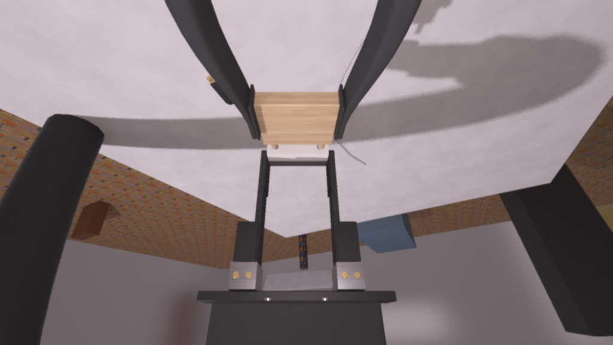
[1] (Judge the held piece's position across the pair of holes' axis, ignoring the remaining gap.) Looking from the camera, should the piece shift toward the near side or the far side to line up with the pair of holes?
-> Far side
